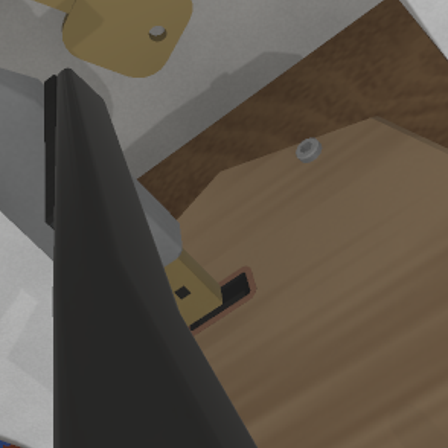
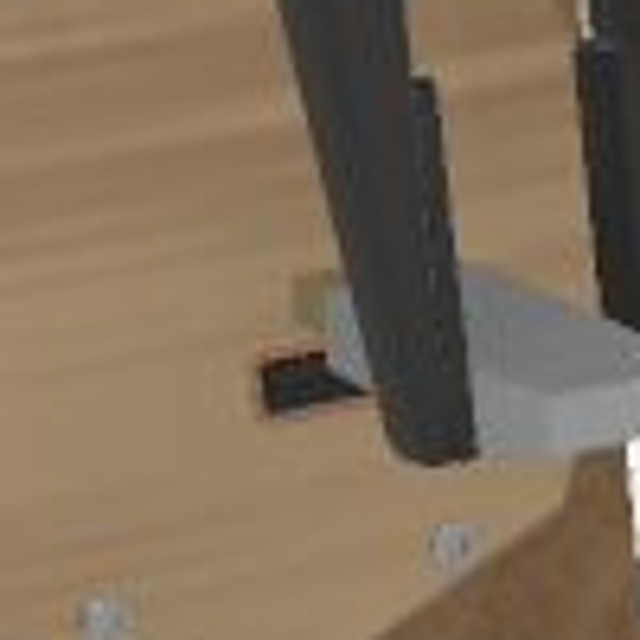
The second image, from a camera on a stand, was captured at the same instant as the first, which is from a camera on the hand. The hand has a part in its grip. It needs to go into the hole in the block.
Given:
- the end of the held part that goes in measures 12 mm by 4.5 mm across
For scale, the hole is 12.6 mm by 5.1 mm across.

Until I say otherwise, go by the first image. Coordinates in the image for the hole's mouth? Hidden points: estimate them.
(218, 301)

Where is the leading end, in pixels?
(191, 314)

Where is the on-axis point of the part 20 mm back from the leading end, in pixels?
(107, 231)

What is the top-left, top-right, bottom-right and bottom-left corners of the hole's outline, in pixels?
(186, 309), (245, 270), (251, 292), (190, 332)

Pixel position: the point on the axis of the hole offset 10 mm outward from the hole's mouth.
(180, 267)

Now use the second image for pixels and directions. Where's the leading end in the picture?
(350, 288)

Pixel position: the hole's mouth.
(322, 377)

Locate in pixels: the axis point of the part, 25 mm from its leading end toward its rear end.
(467, 346)

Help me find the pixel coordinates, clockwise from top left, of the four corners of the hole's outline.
(258, 363), (379, 339), (385, 391), (264, 416)

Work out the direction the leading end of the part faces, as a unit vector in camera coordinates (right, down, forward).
[-0.38, -0.21, 0.90]

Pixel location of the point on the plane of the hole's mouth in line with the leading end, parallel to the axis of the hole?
(310, 276)

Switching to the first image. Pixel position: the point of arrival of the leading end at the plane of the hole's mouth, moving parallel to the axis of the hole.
(228, 346)

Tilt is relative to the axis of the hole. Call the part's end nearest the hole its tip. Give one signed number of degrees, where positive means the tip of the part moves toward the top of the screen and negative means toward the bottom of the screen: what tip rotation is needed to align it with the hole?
2.7

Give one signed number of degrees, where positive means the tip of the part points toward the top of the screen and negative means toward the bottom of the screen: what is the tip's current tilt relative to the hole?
-2.7

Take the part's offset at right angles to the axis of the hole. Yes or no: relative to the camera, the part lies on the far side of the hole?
No

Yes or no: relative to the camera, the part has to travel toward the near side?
No

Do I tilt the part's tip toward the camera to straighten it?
No.

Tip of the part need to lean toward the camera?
No

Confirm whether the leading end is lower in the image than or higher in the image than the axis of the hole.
lower

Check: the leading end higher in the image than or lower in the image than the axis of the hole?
lower

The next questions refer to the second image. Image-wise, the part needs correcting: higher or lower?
Lower

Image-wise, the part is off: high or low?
High

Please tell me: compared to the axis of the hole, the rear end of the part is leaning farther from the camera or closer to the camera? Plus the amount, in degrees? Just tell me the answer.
1.8° farther

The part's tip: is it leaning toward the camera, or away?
toward
